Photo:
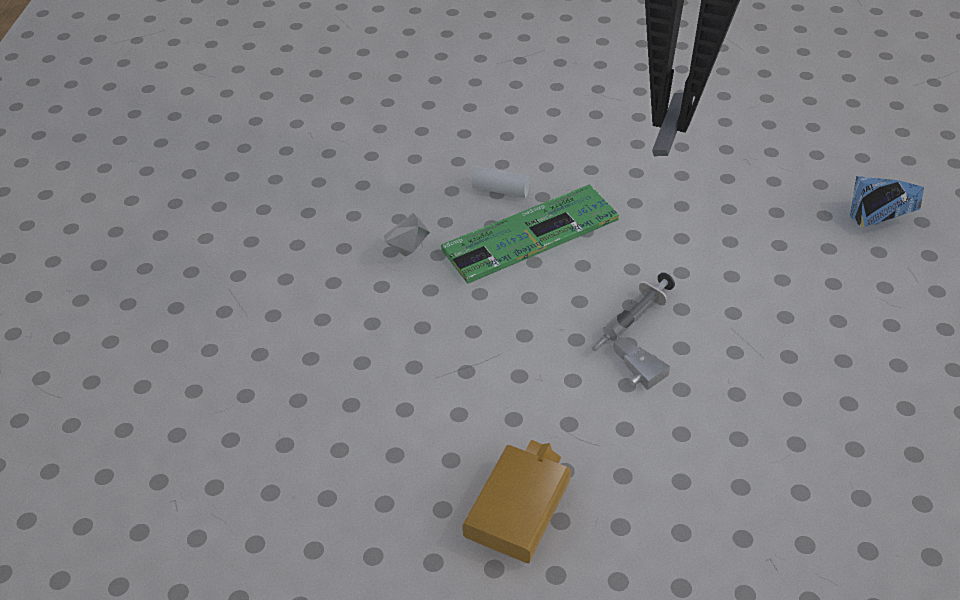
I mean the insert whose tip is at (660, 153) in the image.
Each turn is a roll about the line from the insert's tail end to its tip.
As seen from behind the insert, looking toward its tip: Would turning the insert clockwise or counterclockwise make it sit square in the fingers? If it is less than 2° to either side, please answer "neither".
Counterclockwise
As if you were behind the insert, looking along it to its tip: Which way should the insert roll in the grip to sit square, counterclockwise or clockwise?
Counterclockwise
